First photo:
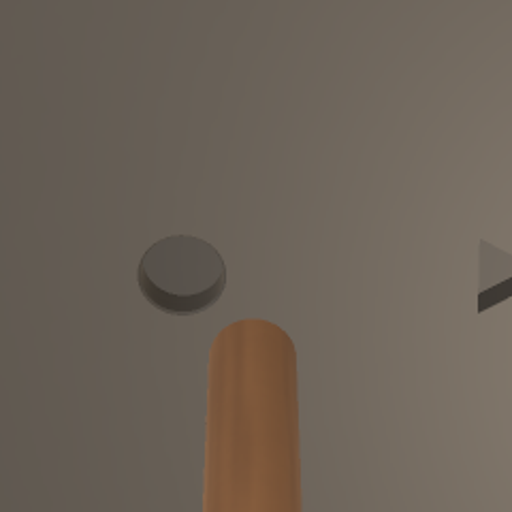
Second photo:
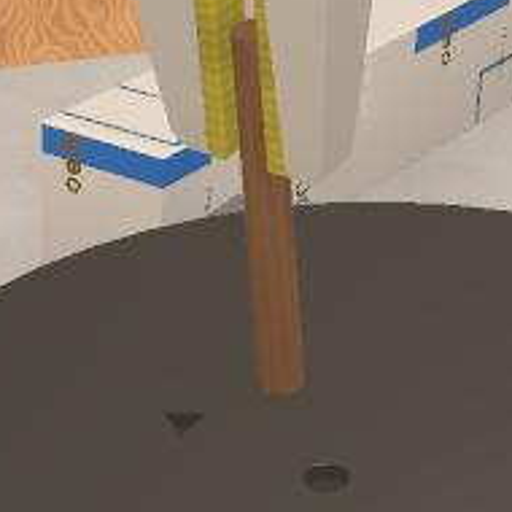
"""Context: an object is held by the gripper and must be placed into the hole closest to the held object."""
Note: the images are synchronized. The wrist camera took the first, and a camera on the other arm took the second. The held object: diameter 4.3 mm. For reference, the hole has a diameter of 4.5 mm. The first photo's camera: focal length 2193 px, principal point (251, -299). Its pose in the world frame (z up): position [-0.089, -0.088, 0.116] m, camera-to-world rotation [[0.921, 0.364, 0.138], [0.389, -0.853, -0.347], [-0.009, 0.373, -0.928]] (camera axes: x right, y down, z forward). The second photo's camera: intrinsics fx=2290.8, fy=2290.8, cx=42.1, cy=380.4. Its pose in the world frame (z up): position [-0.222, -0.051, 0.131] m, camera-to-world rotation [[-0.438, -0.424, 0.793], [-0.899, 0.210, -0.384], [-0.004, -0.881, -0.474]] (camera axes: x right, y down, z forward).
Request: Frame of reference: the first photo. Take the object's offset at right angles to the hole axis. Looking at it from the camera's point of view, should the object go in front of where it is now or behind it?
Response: behind
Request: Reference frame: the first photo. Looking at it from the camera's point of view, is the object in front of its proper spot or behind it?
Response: front
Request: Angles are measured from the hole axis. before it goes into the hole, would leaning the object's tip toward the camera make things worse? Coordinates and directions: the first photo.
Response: no
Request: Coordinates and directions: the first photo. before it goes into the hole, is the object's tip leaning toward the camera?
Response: no
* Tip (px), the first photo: (252, 359)
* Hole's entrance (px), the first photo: (182, 275)
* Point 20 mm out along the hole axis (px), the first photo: (163, 502)
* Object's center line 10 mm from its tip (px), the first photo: (252, 474)
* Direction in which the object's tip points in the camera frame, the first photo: [0.00, -0.21, 0.98]
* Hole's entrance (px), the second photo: (326, 477)
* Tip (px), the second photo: (281, 381)
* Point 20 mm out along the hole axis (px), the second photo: (321, 299)
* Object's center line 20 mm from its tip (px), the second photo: (267, 197)
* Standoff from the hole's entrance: 10.4 mm
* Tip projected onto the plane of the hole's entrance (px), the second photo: (284, 471)
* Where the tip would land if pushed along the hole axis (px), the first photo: (254, 253)
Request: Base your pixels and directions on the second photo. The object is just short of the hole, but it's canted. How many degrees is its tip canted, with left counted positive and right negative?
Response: -2°
